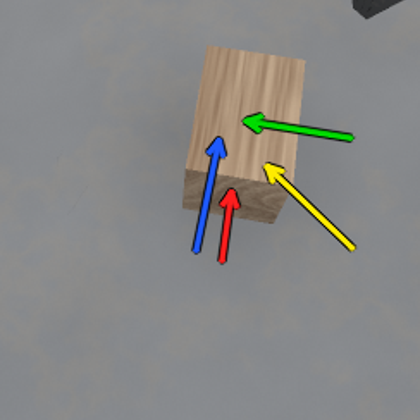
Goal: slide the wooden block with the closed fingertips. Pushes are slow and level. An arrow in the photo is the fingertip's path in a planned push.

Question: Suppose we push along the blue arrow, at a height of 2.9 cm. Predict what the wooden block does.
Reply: It slides, and turns clockwise by about 30° (seen from above).
